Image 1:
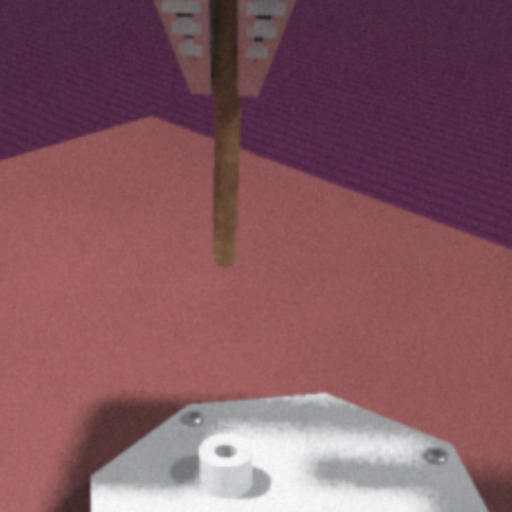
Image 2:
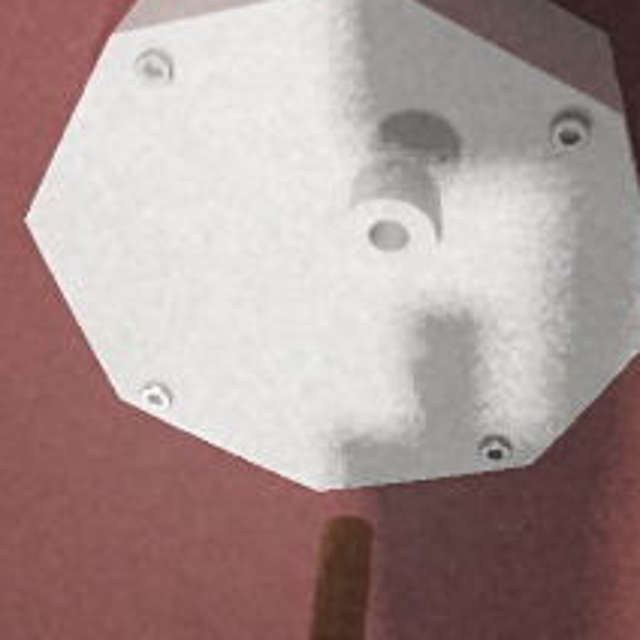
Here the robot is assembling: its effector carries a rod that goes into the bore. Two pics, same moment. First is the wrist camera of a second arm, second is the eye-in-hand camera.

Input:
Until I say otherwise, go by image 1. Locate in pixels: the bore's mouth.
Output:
[225, 450]

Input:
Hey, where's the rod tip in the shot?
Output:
[224, 263]

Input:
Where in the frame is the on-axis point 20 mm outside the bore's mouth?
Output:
[225, 387]

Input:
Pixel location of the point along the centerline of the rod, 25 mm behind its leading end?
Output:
[226, 158]

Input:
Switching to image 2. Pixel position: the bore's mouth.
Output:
[388, 237]

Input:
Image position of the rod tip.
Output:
[348, 524]

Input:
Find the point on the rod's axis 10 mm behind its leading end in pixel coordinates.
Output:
[341, 598]

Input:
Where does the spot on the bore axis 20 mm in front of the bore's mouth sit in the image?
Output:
[374, 325]

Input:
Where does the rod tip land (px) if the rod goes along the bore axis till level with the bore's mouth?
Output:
[393, 238]

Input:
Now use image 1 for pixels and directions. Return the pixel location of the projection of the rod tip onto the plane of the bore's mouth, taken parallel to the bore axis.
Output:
[226, 448]
